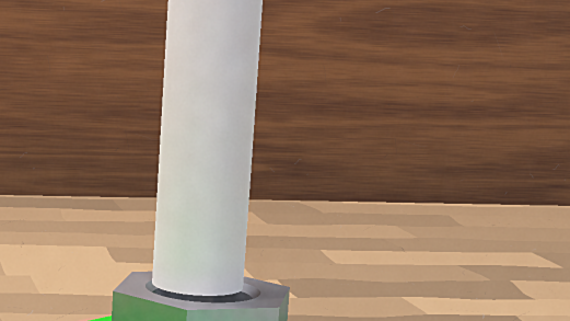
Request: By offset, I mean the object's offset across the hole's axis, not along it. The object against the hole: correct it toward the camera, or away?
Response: away
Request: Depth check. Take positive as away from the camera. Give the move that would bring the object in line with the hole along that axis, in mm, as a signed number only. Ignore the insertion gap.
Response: +2.5
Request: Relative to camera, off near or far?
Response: Near
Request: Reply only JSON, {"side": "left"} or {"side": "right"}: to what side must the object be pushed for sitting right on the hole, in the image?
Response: {"side": "right"}
